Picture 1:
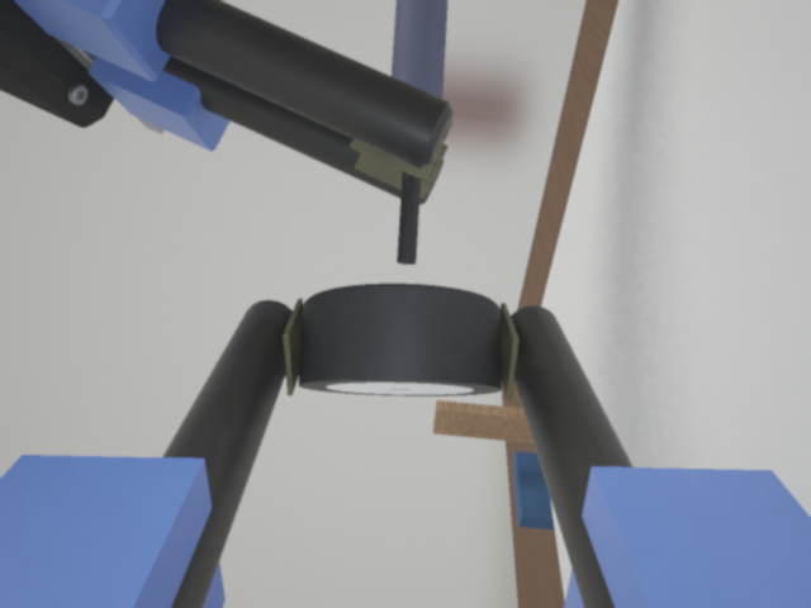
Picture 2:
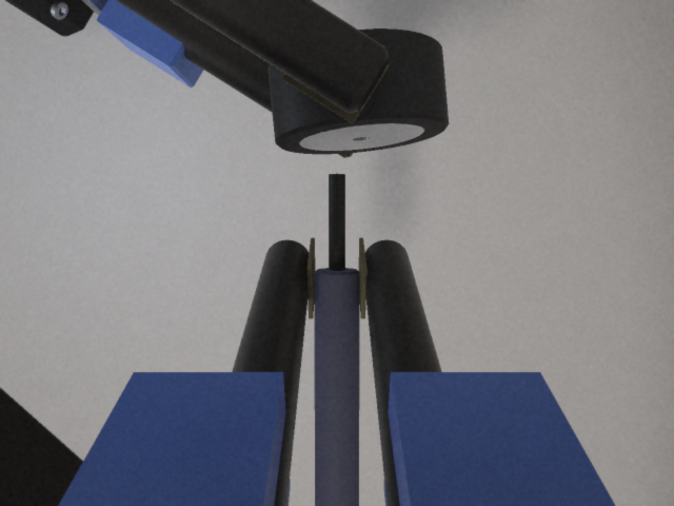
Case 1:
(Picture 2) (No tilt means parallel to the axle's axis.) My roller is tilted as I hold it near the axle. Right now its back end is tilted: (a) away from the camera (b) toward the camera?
a
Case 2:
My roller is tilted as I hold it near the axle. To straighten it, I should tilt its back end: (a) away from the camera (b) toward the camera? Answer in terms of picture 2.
b
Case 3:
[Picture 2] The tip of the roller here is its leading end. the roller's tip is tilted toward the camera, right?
yes
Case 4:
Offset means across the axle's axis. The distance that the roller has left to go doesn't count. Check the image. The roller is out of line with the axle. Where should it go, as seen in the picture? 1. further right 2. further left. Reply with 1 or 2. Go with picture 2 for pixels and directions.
2
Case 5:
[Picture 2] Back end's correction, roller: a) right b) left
a
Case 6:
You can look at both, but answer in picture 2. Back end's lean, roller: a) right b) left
b
